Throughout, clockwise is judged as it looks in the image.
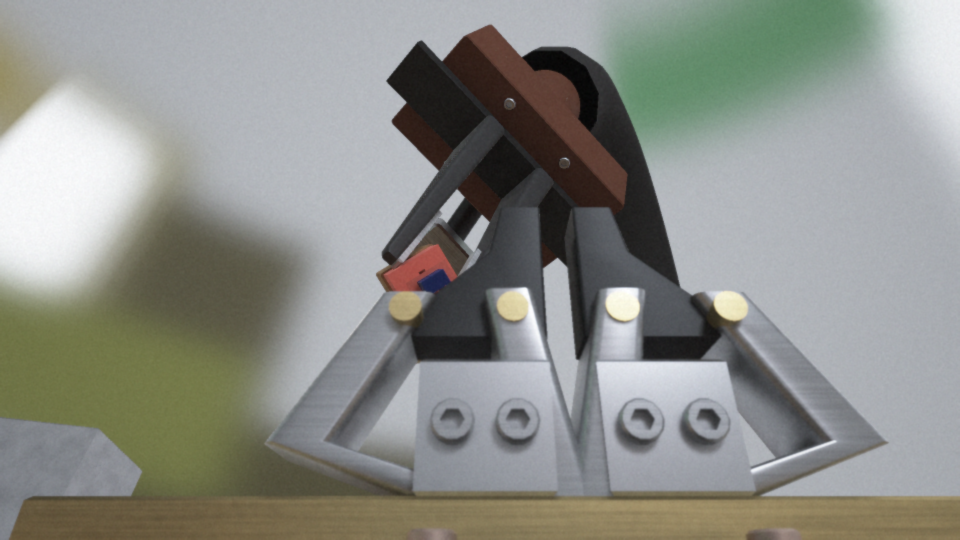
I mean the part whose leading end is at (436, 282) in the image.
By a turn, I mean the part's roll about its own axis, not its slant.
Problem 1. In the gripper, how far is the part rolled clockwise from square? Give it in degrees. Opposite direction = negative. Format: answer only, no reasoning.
15
